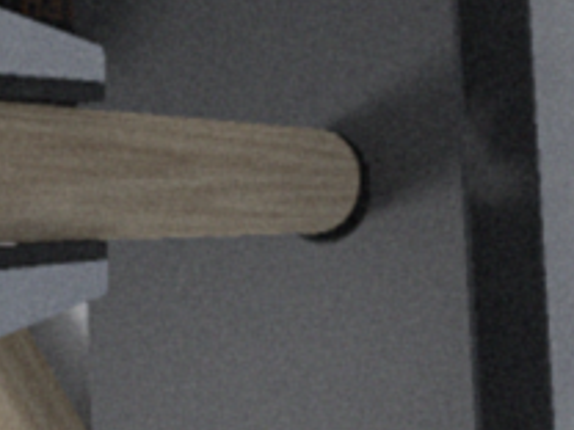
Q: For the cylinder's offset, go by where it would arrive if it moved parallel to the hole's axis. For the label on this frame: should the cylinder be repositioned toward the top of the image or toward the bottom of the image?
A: Bottom
